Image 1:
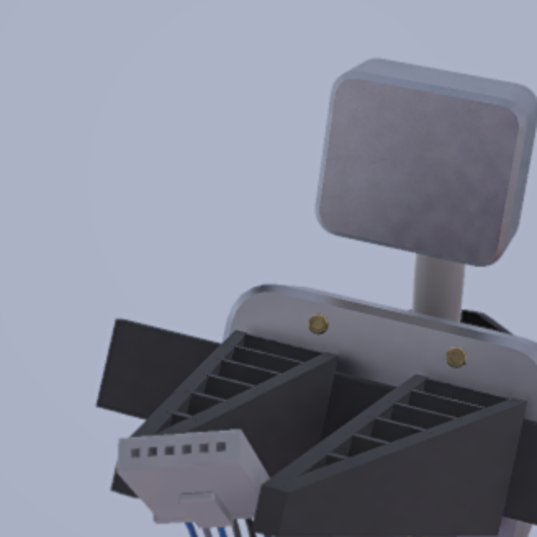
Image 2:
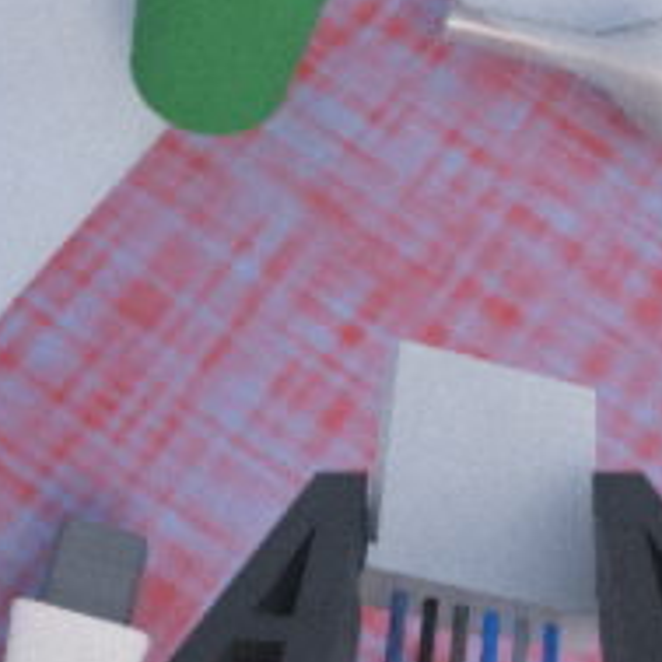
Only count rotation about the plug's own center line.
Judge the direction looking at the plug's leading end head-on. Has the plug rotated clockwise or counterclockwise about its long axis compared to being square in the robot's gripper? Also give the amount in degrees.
18 degrees counterclockwise

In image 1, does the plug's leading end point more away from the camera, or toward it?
Toward
